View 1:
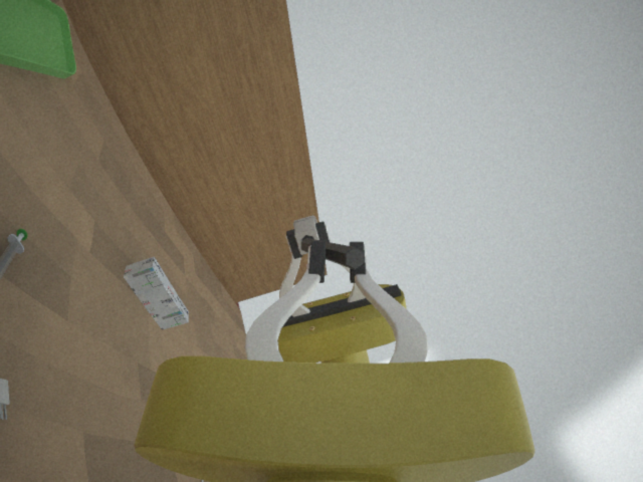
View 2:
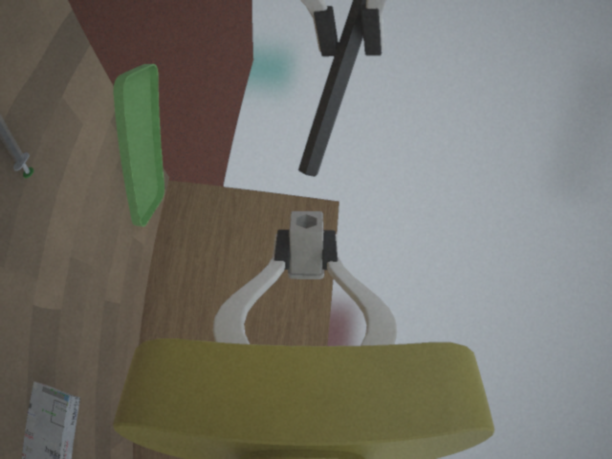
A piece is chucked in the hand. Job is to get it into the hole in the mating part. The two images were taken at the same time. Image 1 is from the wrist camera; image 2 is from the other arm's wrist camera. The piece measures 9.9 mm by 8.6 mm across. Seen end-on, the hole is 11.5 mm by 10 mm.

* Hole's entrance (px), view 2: [306, 221]
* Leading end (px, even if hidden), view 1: [306, 245]
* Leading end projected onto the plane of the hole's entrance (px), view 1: [306, 234]
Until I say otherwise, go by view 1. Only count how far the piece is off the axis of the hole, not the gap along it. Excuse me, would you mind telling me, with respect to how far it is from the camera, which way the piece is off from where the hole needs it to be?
Too near the camera
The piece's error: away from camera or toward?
Toward the camera.
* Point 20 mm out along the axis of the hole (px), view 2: [306, 185]
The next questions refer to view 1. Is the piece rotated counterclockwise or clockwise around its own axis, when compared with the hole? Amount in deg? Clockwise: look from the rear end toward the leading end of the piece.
Clockwise, 15 deg
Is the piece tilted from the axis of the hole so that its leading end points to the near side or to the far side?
Far side
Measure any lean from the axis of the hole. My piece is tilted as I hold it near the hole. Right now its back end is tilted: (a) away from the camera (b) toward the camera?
b
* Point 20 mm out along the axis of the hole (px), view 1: [308, 252]
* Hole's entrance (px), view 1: [308, 241]
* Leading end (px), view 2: [307, 173]
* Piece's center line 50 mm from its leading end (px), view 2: [342, 67]
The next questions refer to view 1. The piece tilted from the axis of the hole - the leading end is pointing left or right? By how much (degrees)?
Left, 13 deg
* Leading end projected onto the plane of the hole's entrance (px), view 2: [307, 214]
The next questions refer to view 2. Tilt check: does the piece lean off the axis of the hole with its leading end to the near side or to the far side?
Near side
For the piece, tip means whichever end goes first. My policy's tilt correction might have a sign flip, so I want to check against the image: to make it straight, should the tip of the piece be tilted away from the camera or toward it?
The tip should be tilted away from the camera.
